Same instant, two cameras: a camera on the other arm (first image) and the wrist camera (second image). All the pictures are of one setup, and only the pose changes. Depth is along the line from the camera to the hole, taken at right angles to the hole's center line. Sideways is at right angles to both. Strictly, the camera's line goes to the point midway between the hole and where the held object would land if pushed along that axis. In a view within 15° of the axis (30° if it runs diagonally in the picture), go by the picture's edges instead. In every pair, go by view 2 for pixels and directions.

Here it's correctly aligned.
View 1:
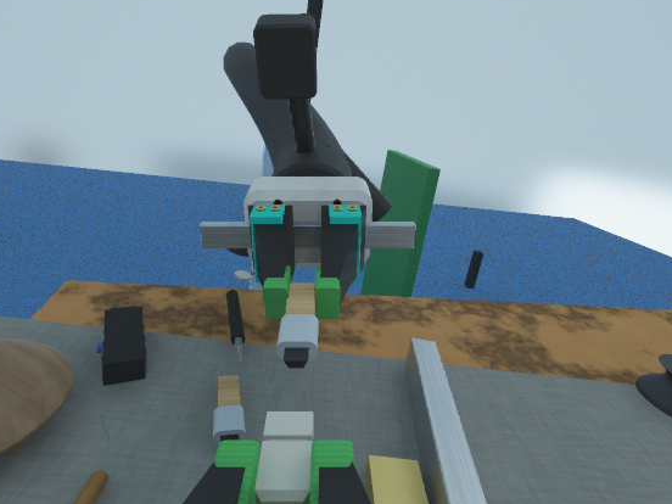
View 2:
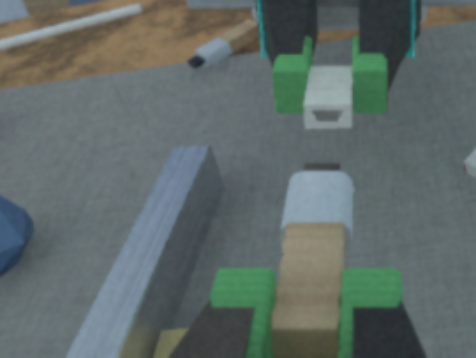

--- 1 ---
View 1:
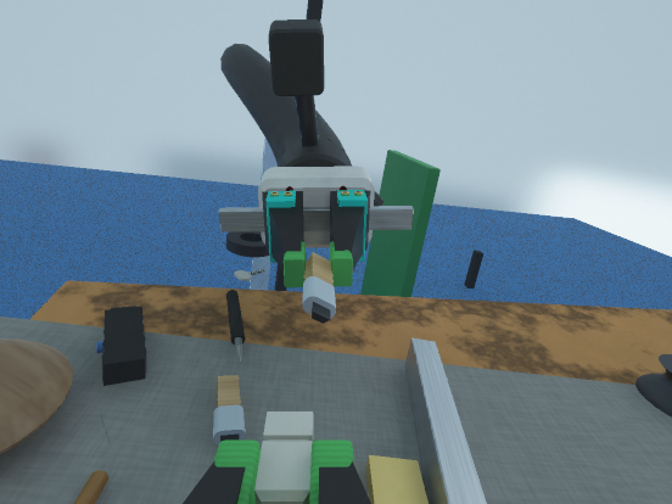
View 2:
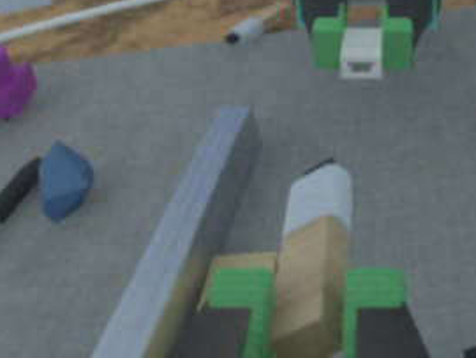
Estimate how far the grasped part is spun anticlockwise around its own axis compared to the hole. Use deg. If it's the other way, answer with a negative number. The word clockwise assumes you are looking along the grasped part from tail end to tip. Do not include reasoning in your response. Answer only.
32

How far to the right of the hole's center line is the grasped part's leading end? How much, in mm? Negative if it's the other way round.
-7.7

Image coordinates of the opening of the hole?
[361, 67]

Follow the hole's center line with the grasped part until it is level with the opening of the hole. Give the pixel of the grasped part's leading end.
[337, 70]

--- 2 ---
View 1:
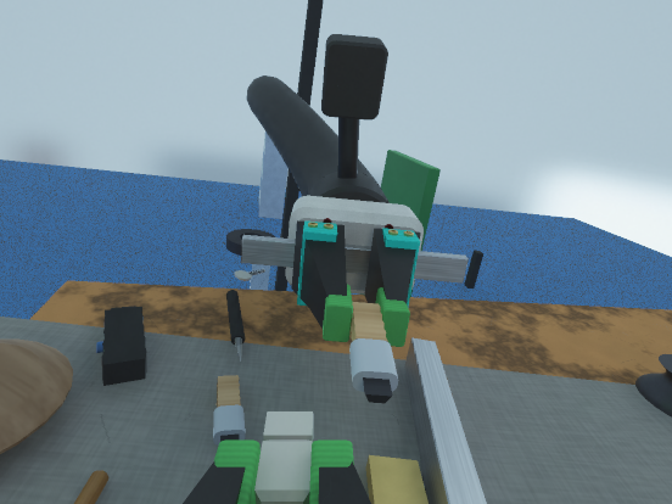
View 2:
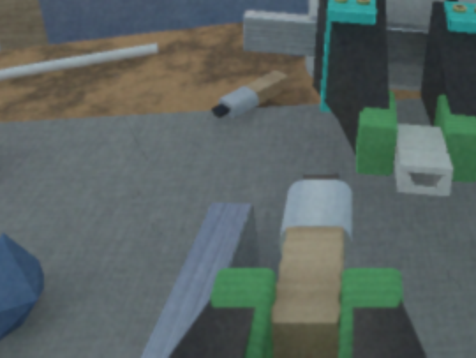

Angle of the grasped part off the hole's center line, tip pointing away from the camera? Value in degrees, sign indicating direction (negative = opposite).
-1

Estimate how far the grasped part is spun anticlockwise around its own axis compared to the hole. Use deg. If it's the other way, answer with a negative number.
6

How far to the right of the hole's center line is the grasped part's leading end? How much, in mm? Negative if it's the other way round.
-25.9

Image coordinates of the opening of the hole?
[425, 180]

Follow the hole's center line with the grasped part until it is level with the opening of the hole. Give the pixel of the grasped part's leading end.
[323, 166]

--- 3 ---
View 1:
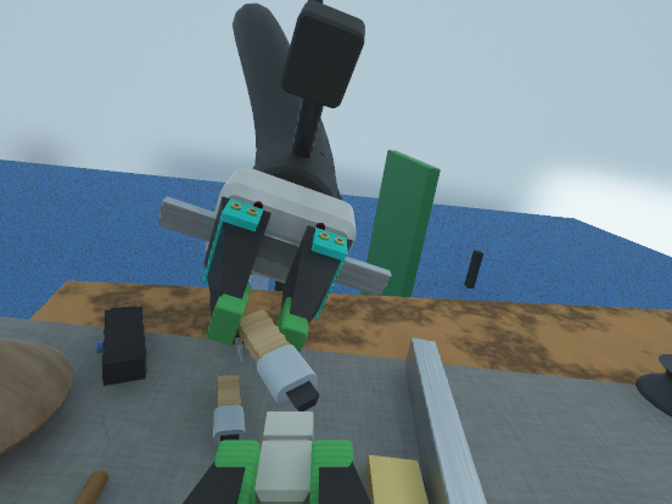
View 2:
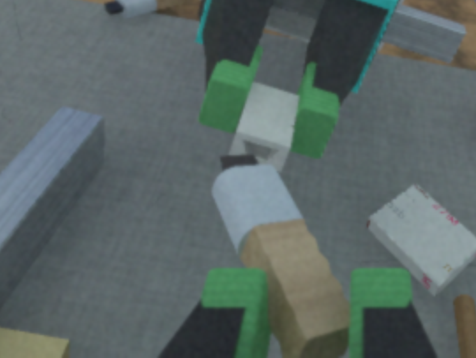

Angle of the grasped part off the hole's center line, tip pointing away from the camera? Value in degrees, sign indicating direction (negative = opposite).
0

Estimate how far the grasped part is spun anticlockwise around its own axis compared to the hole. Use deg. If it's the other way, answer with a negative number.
-2

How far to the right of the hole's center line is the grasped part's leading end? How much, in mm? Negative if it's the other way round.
-5.0

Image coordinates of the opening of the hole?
[259, 151]

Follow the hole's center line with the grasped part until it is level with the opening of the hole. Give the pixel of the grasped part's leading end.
[239, 145]

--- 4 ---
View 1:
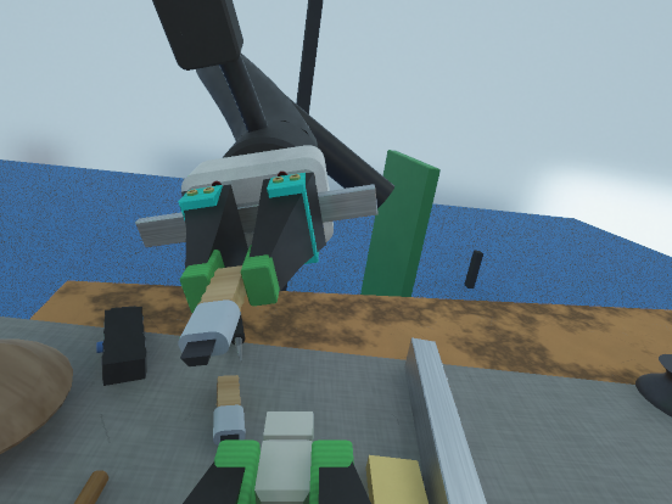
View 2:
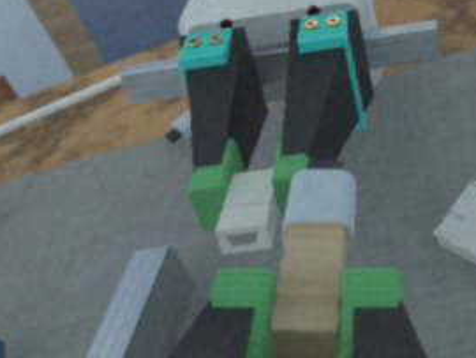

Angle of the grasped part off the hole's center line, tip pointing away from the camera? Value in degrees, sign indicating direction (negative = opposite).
-1

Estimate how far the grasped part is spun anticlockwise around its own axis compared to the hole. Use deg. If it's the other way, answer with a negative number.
-9

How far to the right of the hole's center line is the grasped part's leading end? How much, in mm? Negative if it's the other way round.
16.9

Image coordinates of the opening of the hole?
[243, 239]

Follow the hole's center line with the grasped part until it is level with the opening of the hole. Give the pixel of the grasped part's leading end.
[326, 160]

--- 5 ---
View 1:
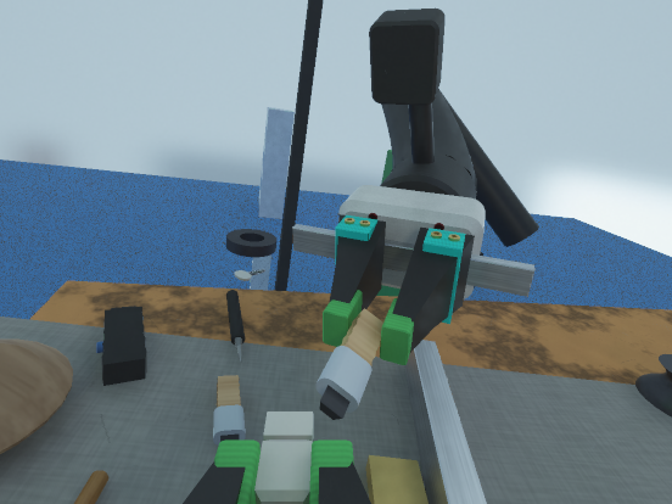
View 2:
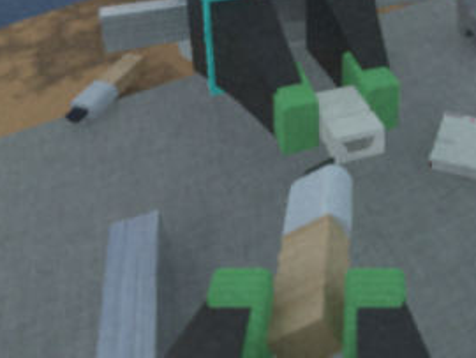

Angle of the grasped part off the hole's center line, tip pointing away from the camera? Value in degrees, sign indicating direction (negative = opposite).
10

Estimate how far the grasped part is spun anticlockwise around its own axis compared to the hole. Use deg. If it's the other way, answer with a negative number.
30

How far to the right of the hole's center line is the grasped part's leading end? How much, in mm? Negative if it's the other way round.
-10.7

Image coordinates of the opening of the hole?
[360, 145]

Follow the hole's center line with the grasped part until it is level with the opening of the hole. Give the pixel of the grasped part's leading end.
[318, 159]
